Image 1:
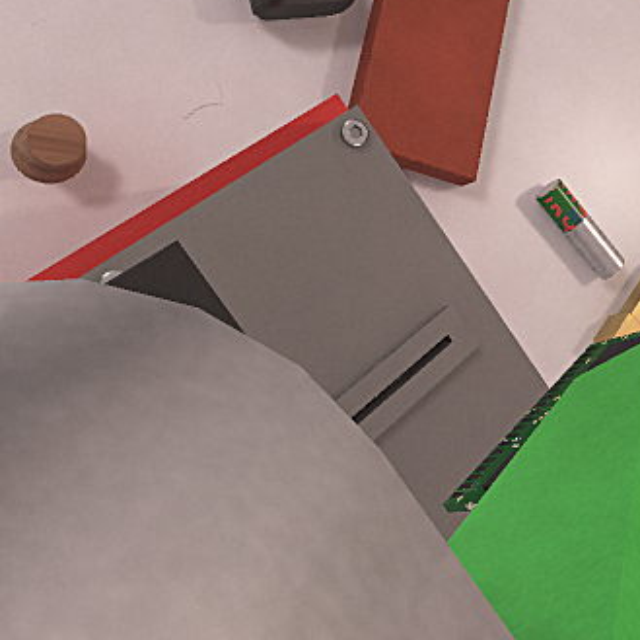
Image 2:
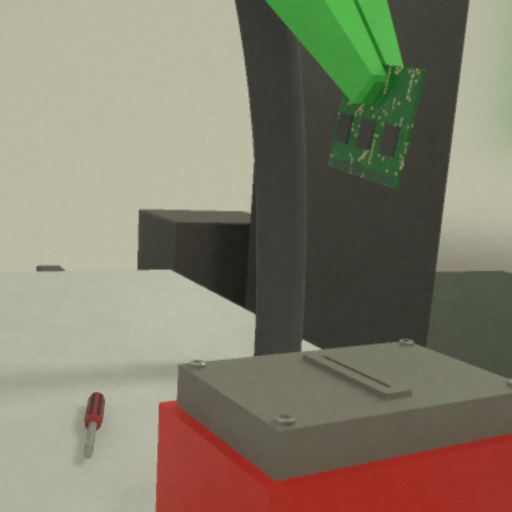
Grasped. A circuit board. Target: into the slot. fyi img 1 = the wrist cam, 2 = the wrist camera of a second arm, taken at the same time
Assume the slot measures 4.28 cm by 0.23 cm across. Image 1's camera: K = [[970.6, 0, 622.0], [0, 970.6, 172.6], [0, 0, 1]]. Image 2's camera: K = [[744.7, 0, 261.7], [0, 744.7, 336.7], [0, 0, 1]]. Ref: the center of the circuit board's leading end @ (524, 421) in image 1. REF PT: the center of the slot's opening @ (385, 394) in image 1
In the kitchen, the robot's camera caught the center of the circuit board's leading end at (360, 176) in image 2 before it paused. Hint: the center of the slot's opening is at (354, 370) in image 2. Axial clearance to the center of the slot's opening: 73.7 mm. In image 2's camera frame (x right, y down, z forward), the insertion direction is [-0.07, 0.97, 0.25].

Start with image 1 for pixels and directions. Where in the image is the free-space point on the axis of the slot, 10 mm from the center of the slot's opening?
(403, 394)
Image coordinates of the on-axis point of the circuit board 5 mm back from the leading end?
(541, 418)
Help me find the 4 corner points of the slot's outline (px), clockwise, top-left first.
(310, 453), (447, 334), (452, 341), (316, 460)
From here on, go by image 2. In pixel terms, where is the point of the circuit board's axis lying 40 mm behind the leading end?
(385, 64)
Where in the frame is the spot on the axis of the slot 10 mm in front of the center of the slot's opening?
(356, 345)
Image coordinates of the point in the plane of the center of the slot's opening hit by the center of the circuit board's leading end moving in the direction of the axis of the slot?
(342, 365)
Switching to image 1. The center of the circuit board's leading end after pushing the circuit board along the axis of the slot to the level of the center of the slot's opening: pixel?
(361, 415)
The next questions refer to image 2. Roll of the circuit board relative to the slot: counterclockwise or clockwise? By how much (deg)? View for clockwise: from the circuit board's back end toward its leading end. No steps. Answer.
Clockwise, 1°
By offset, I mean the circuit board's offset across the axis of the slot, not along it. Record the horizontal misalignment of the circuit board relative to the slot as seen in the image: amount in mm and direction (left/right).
4.8 mm left
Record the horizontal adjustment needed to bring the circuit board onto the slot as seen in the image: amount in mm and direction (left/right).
4.8 mm right
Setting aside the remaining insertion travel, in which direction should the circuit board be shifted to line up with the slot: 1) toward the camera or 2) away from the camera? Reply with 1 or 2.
1
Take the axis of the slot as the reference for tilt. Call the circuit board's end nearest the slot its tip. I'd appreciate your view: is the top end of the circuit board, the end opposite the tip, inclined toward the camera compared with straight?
Yes
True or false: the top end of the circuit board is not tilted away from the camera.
True
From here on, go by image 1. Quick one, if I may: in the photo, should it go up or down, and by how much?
Up, 5.0 mm
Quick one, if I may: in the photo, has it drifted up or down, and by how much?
Down, 5.0 mm
